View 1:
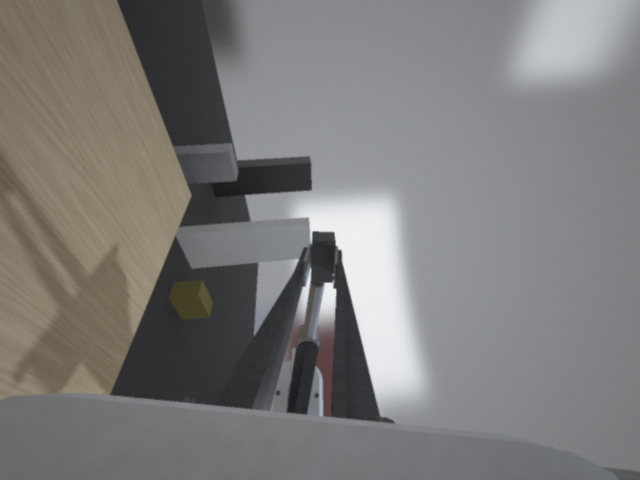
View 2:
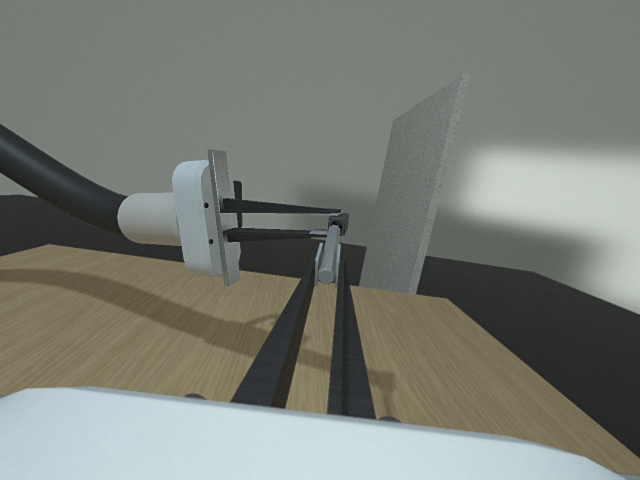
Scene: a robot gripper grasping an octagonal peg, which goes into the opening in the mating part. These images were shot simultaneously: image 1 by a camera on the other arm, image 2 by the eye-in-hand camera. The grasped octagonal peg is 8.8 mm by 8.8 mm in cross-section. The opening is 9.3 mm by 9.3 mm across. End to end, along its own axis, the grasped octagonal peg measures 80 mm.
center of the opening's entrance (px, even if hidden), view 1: (321, 276)
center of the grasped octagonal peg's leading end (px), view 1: (317, 282)
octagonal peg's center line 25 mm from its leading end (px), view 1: (313, 309)
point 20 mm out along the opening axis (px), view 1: (320, 301)
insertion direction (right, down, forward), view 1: [0.04, -0.88, -0.47]
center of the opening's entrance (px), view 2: (336, 226)
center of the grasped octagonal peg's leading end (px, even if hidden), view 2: (334, 230)
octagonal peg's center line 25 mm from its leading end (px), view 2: (332, 240)
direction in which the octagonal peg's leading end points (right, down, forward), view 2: [0.10, -0.33, 0.94]
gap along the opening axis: 3.7 mm
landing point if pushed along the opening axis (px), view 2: (334, 229)
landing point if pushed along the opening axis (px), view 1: (317, 277)
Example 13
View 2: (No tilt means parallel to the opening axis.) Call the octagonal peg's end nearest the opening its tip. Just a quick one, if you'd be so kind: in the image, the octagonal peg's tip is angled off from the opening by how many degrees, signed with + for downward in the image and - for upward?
-5°
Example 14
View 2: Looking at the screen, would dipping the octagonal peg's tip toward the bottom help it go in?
Yes
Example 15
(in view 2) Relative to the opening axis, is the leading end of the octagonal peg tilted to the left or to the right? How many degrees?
6 degrees left
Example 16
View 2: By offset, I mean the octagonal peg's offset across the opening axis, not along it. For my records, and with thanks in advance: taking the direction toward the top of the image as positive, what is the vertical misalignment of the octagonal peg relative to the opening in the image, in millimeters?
-2.3 mm
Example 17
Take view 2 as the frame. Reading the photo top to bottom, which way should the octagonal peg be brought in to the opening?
Toward the top
